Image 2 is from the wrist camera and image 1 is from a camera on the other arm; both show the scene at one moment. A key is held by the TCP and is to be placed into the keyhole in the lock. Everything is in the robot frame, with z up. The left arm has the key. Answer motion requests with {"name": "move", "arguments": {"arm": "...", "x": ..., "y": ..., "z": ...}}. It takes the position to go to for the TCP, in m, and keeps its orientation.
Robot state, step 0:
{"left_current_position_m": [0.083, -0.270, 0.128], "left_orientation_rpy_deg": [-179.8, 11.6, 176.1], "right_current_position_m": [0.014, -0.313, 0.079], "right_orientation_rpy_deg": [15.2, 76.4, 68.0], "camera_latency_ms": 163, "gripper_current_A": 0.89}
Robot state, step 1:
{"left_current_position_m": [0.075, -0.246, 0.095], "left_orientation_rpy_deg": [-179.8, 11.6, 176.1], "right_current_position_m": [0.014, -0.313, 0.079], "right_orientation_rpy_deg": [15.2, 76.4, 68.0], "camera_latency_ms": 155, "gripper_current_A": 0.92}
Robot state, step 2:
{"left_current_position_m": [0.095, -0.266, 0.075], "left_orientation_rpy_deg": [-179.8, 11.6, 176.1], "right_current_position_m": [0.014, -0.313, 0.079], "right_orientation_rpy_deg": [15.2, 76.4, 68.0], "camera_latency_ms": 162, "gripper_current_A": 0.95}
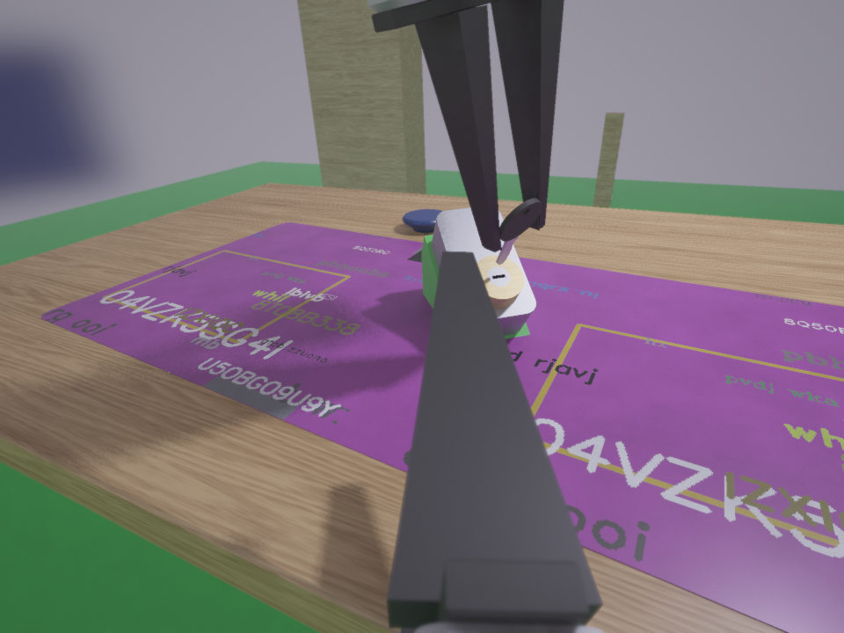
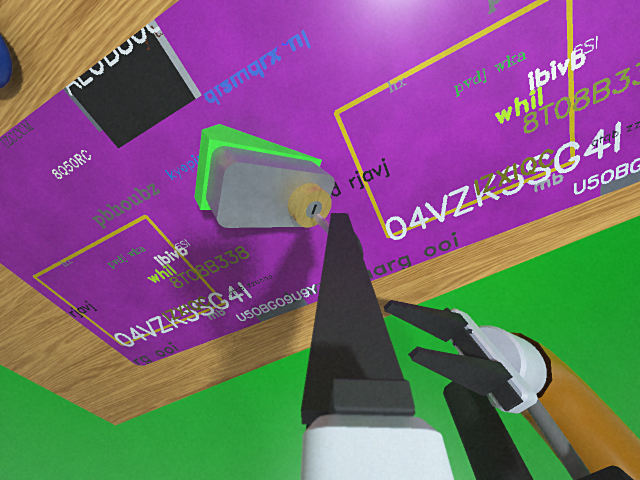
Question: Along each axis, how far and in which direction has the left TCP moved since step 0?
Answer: [0.012, 0.004, -0.053]
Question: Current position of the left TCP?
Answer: [0.095, -0.266, 0.075]
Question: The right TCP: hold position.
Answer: {"name": "move", "arguments": {"arm": "right", "x": 0.014, "y": -0.313, "z": 0.079}}
